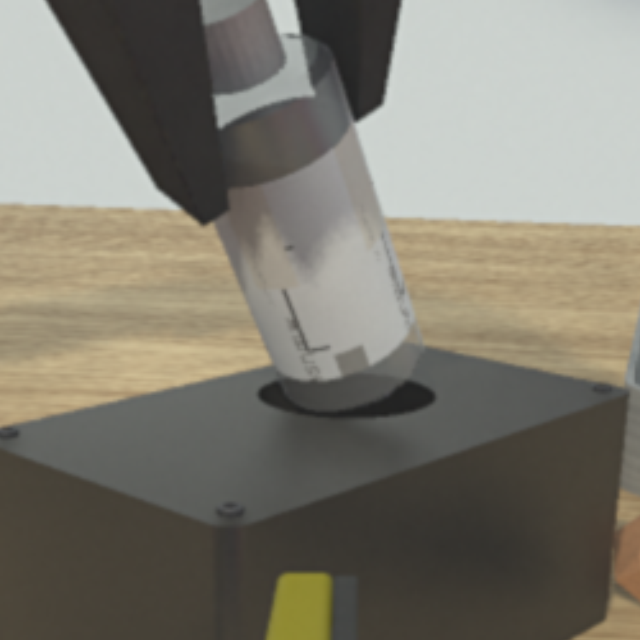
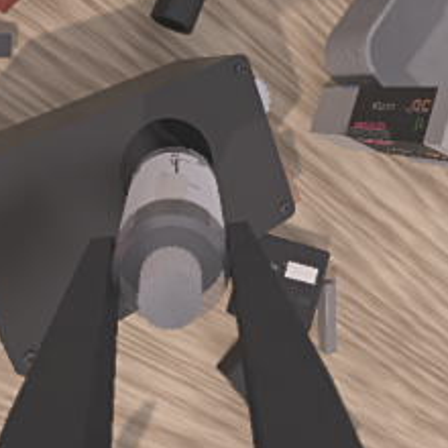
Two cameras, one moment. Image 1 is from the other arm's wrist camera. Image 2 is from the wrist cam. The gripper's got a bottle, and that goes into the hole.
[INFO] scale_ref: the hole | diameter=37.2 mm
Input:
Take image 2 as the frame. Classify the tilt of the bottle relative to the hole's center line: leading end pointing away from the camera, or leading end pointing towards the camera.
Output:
Away

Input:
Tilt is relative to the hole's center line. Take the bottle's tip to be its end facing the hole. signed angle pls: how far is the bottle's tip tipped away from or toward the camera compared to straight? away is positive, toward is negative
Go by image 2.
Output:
+22°

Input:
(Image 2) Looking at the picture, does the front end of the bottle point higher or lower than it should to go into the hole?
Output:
higher

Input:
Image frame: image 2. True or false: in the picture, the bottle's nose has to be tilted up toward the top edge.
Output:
False

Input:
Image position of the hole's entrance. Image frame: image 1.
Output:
(346, 394)

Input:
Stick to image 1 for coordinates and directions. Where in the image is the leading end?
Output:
(354, 370)

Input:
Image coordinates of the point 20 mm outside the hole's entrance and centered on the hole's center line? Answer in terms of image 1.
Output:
(348, 297)

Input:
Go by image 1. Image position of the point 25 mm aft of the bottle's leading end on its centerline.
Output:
(316, 266)

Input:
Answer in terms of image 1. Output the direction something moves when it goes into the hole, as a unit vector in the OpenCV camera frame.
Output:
[-0.02, 0.92, 0.39]

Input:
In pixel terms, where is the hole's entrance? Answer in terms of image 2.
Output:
(168, 169)

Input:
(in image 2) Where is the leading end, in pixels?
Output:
(174, 185)

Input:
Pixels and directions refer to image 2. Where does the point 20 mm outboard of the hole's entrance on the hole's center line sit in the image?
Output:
(194, 176)

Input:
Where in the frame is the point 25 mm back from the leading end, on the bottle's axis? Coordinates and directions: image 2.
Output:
(173, 212)

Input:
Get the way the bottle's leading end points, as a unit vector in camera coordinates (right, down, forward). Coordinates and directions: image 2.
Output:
[-0.04, -0.17, 0.98]

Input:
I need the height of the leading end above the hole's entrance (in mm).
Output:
6.3

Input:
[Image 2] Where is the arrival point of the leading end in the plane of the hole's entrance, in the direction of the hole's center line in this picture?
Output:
(166, 183)

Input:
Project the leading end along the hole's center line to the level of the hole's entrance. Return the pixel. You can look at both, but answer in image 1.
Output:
(354, 400)
